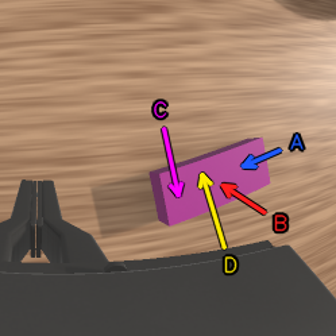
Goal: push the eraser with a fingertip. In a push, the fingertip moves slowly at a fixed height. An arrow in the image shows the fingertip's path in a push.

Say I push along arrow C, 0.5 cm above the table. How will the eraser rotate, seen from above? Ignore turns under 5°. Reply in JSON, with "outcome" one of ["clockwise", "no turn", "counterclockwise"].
{"outcome": "counterclockwise"}
